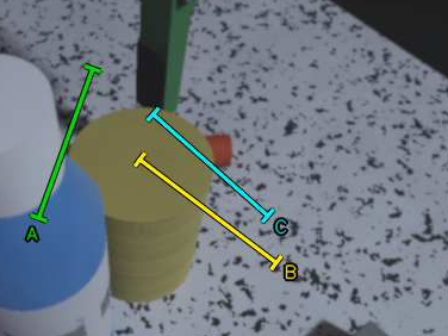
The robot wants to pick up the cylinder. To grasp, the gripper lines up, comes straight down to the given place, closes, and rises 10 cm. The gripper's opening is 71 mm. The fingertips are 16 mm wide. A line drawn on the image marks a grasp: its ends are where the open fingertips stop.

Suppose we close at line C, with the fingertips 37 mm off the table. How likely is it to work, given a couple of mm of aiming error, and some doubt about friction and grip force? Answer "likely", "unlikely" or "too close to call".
unlikely
